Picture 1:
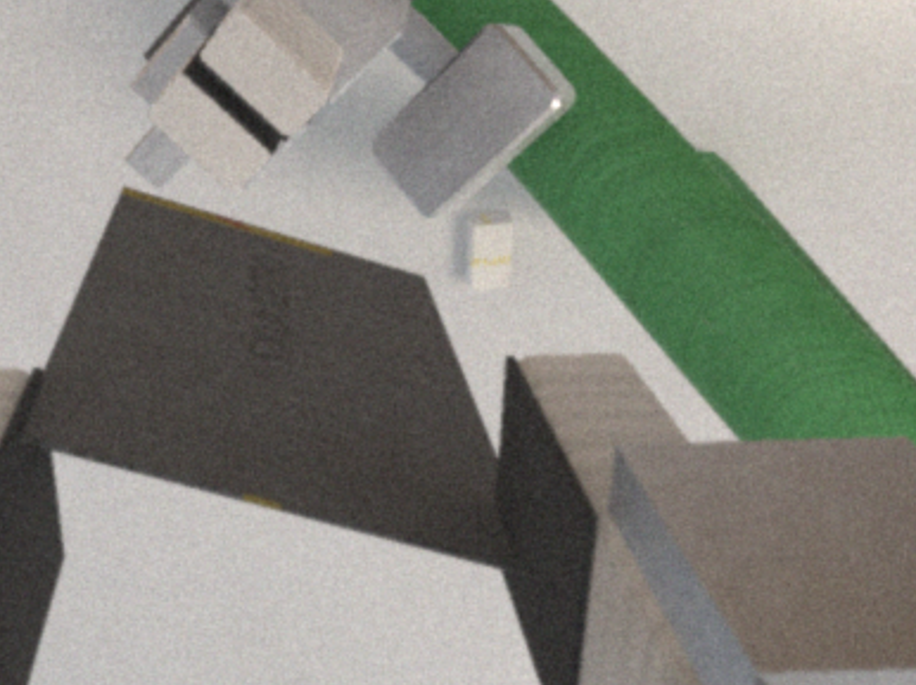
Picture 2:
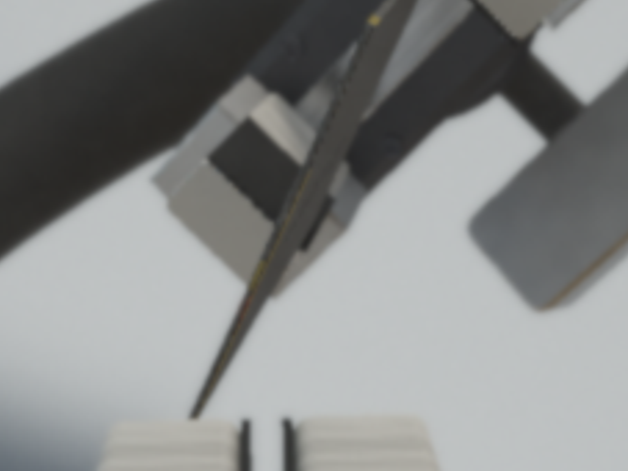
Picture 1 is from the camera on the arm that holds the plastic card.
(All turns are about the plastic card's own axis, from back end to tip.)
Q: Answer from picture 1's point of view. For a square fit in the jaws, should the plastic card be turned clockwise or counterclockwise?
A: Counterclockwise

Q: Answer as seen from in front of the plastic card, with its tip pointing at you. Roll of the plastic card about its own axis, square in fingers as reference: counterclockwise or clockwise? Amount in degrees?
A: Counterclockwise, 19°

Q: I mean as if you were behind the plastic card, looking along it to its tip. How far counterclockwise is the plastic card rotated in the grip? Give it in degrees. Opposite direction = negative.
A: -19
